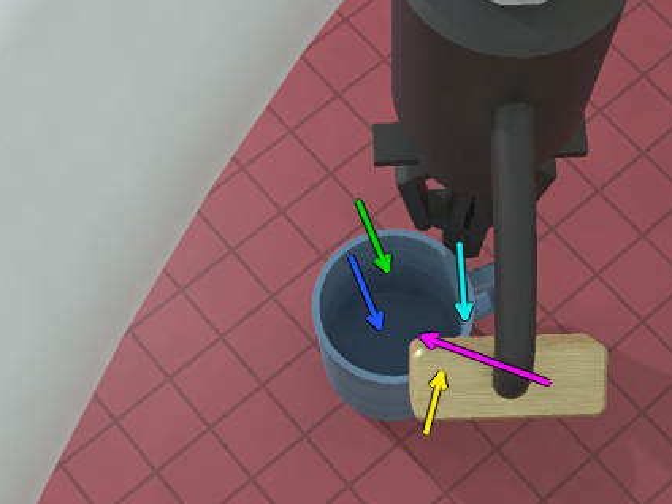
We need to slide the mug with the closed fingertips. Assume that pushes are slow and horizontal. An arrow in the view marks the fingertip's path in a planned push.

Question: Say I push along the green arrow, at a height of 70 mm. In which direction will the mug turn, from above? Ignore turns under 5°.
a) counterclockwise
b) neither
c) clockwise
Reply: b
